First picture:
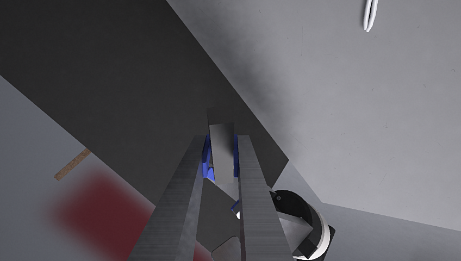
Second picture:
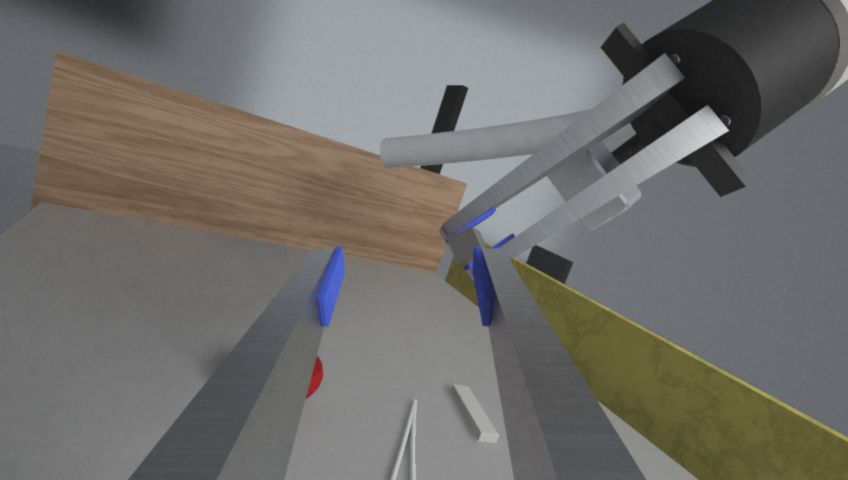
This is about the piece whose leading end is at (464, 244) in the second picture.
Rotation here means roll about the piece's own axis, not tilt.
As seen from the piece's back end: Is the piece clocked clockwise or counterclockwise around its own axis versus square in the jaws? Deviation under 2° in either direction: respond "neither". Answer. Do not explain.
Counterclockwise
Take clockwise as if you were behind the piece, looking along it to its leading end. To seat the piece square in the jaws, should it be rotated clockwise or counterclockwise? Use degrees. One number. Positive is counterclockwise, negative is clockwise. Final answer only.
-10
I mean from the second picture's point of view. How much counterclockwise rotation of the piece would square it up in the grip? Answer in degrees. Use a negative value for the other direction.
+10
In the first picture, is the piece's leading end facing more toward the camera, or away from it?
Away
